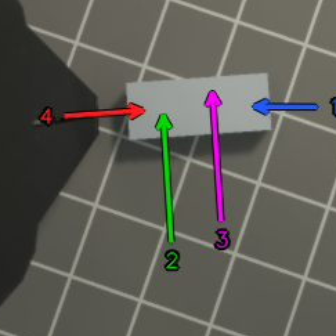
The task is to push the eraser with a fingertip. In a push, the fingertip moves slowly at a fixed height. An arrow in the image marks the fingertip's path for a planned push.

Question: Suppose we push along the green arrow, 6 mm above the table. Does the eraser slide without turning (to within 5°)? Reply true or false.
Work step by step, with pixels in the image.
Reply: The push goes from [171, 240] to [163, 116].
In the image, it goes mostly up.
The center of mass is at [199, 106].
The push's line passes left of the center of mass.
Pushing up, left of the center of mass, turns it clockwise.
Answer: false
